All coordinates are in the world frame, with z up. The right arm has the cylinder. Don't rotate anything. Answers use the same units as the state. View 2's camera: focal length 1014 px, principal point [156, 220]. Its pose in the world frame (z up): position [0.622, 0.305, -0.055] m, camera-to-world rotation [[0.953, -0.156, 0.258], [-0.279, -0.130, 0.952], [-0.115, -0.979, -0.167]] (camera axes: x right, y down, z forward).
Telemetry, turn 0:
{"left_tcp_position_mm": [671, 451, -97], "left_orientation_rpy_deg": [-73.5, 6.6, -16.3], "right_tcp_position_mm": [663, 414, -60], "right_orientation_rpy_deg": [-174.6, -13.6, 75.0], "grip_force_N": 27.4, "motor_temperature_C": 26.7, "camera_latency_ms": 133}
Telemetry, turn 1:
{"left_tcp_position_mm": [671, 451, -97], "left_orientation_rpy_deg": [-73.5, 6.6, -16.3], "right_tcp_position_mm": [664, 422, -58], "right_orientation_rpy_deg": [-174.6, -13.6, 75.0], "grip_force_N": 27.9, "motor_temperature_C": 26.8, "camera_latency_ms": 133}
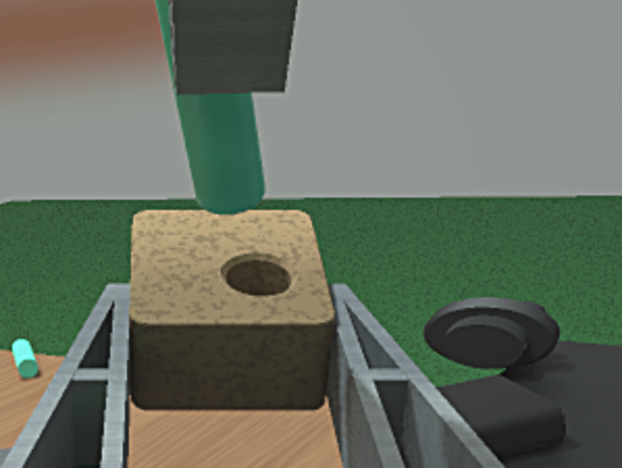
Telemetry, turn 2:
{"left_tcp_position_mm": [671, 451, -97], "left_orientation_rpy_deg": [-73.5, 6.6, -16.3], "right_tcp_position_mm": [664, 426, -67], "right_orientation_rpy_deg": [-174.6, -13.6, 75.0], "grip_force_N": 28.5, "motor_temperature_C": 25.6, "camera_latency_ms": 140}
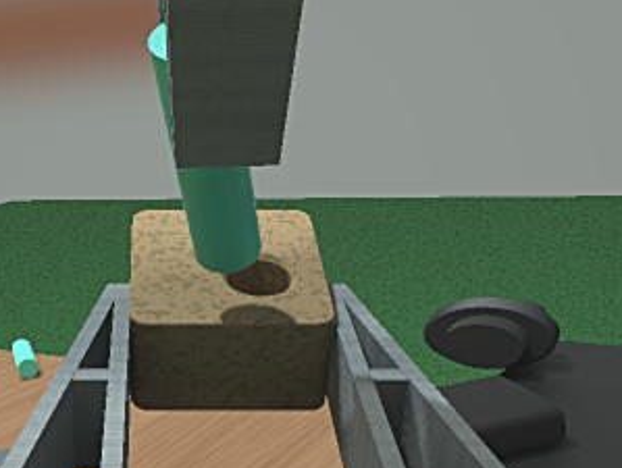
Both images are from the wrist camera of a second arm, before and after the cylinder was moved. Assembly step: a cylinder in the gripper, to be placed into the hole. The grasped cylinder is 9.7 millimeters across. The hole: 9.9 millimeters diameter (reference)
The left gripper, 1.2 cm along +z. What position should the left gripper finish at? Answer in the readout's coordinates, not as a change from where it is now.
[671, 451, -85]
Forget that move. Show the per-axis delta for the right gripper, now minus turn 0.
[1, 12, -7]
